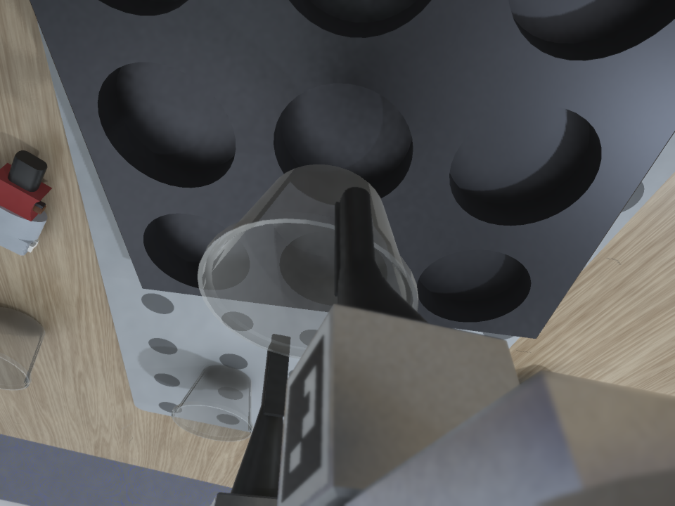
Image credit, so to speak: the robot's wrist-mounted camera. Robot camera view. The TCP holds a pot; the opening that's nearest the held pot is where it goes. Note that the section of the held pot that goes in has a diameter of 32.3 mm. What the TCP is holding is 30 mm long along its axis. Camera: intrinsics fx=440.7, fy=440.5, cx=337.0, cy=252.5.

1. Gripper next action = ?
It's lined up and straight, so guide it straight in.
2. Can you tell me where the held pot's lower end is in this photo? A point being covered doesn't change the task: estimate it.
(324, 214)
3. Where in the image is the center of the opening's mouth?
(342, 151)
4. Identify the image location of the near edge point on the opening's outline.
(356, 85)
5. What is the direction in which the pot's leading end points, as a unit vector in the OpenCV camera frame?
[0.12, -0.71, 0.70]
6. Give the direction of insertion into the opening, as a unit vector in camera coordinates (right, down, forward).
[0.11, -0.70, 0.71]
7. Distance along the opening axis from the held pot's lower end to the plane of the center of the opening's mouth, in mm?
30.1 mm
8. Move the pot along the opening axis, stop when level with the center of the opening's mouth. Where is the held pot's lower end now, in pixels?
(337, 154)
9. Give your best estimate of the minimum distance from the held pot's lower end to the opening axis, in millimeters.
2.0 mm
